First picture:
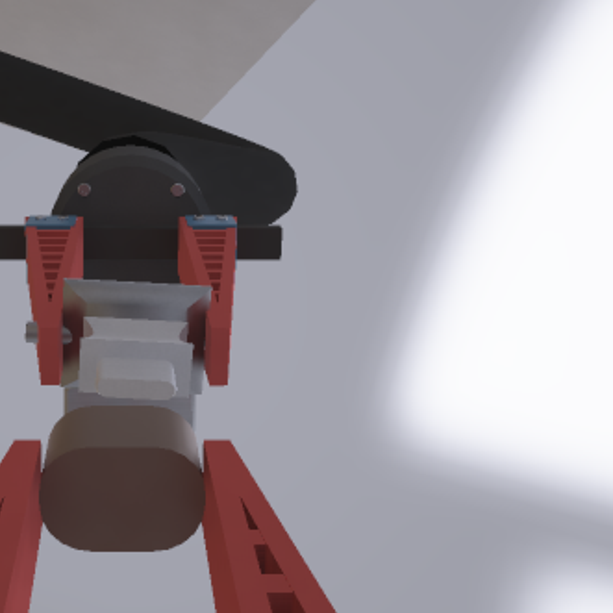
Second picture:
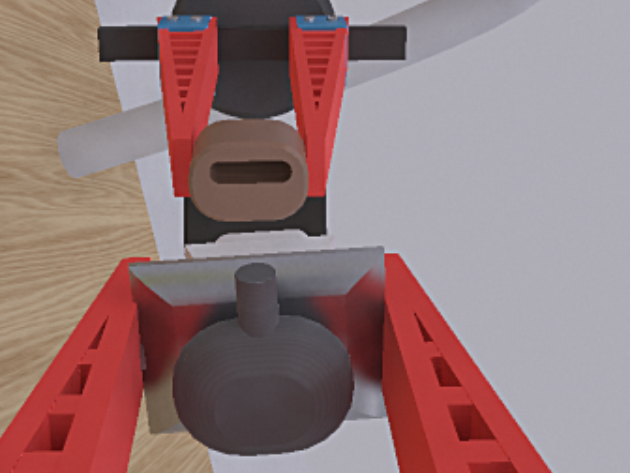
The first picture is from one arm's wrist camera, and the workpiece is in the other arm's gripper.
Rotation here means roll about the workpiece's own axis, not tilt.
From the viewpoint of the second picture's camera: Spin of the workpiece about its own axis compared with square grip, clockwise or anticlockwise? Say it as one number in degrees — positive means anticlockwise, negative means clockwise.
+3
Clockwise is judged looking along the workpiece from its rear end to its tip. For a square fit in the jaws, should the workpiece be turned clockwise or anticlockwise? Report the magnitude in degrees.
Clockwise, 3 deg
